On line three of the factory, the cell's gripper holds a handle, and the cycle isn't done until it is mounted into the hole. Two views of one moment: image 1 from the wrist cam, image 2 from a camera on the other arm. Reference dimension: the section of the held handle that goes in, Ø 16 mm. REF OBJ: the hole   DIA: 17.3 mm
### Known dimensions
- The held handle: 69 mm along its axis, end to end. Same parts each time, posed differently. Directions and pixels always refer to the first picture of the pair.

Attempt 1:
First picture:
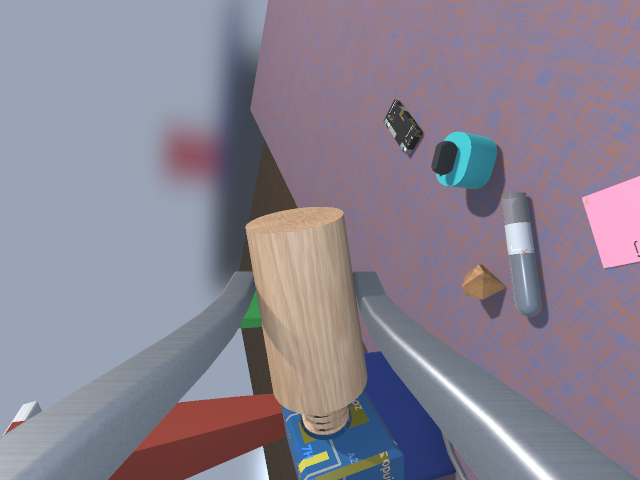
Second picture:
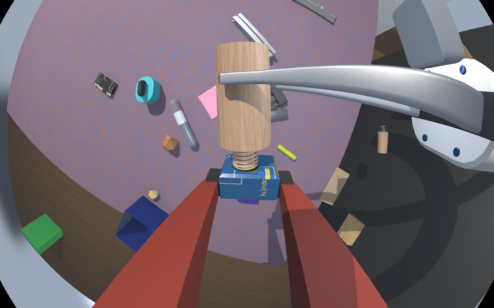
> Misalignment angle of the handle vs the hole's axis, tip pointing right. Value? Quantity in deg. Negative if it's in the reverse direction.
+2
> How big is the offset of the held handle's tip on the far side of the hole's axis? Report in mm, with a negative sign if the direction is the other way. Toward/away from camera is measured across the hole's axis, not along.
-0.2
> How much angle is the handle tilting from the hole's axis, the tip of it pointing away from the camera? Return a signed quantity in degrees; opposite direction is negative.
-2
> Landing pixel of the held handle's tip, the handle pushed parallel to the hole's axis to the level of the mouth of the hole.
[326, 418]

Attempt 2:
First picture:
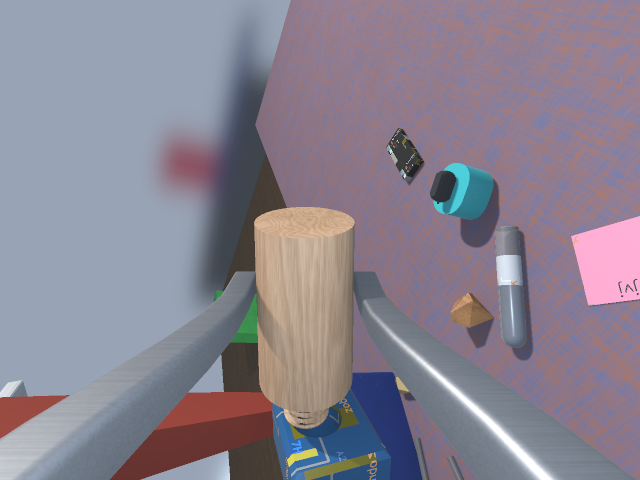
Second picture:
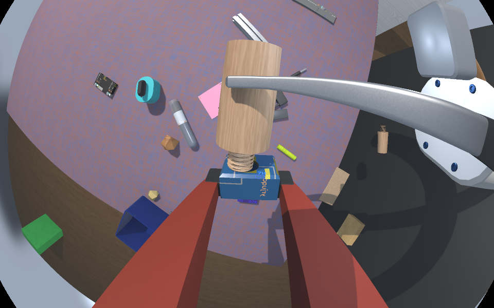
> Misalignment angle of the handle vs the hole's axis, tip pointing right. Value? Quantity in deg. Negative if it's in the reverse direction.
0
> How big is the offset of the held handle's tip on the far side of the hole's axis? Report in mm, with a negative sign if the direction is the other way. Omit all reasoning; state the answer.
+2.2
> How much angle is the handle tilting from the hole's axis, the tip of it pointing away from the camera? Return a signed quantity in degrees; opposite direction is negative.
+6
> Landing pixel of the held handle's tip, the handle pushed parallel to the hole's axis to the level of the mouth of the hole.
[306, 412]
